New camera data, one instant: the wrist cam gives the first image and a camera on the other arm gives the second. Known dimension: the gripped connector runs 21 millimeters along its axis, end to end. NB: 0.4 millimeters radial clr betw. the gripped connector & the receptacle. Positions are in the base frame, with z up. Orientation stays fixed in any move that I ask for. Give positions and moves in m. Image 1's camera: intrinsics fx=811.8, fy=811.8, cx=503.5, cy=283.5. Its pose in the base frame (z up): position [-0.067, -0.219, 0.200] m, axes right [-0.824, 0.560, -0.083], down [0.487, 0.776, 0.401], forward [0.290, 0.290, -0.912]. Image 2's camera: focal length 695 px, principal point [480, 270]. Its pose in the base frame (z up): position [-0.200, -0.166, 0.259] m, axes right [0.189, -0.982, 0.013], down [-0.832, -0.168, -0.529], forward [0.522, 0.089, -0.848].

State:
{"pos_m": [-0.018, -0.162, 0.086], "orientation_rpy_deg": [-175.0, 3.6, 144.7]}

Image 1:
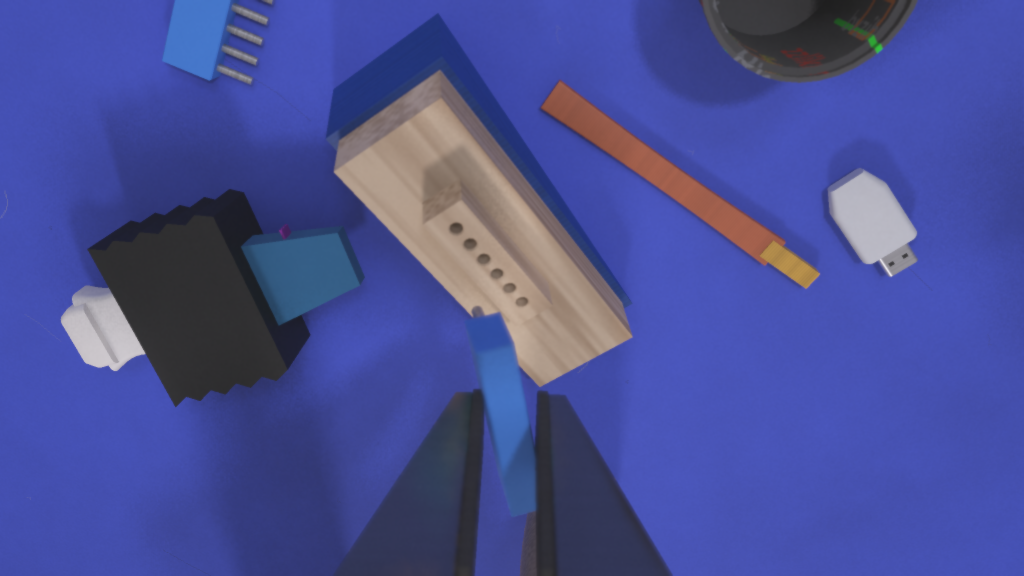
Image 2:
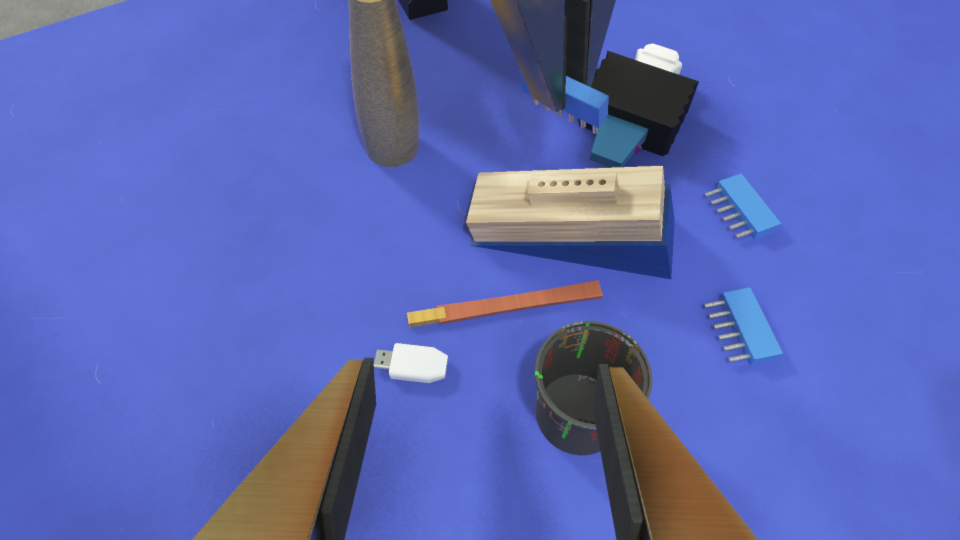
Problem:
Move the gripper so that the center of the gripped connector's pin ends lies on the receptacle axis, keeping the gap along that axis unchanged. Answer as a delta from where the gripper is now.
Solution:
[0.000, 0.004, -0.001]
